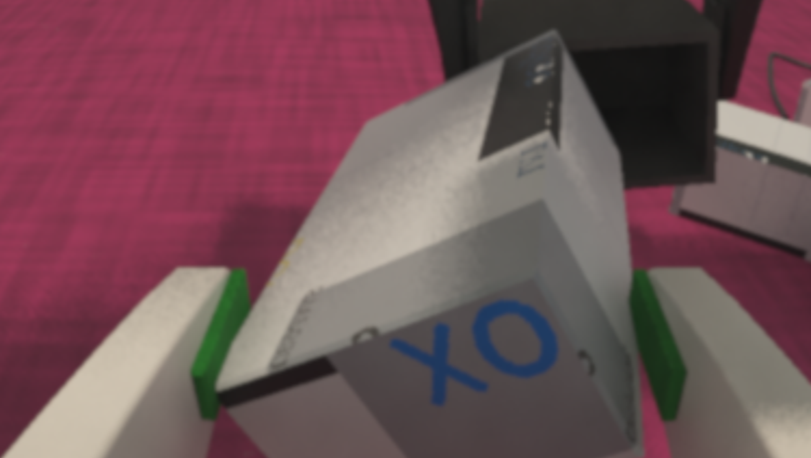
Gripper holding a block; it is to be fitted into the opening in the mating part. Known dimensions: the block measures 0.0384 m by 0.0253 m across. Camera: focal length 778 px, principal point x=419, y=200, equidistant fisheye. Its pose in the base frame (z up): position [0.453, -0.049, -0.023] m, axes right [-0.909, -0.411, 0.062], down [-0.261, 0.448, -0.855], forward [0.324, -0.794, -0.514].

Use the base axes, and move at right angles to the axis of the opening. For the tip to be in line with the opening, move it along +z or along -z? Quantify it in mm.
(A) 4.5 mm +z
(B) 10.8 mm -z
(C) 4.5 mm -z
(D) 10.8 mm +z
A
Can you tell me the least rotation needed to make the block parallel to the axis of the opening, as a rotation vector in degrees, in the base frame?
[1, 0, 5]
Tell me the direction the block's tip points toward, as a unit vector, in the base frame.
[0.24, -0.97, -0.03]
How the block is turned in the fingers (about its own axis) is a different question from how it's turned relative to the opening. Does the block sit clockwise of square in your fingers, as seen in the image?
No
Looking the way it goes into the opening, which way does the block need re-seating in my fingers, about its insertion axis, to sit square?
Clockwise
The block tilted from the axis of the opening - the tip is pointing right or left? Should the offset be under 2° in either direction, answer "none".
right
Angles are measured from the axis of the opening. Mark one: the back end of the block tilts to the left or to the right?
left
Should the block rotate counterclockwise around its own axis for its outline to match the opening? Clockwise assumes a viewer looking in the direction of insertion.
no
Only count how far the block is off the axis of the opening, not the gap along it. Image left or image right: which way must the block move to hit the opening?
Image right
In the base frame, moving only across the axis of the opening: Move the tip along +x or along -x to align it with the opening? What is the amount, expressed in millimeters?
19.0 mm -x
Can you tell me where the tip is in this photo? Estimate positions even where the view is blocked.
x=492, y=135
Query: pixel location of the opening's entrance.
x=603, y=117
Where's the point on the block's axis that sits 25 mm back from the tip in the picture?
x=476, y=201
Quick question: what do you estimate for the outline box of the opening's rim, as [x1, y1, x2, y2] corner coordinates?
[489, 41, 708, 190]
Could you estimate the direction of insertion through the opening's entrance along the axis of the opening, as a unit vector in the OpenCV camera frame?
[0.09, -0.46, 0.88]
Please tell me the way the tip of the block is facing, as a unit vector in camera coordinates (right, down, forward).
[0.18, -0.47, 0.86]
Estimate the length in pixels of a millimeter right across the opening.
5.4
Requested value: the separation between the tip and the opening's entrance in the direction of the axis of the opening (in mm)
3.2
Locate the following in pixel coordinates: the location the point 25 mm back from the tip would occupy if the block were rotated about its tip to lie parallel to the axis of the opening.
x=491, y=199
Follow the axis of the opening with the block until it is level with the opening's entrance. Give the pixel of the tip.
x=492, y=128
